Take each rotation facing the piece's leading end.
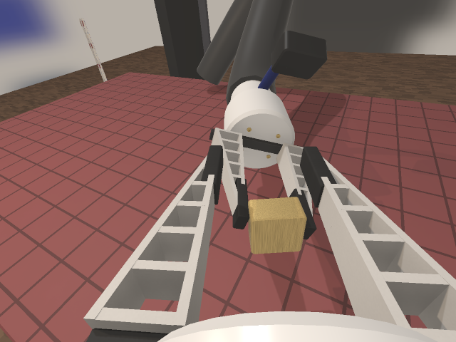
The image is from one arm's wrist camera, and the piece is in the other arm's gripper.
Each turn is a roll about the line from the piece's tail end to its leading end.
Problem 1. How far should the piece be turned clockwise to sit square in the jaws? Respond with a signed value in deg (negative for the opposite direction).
18
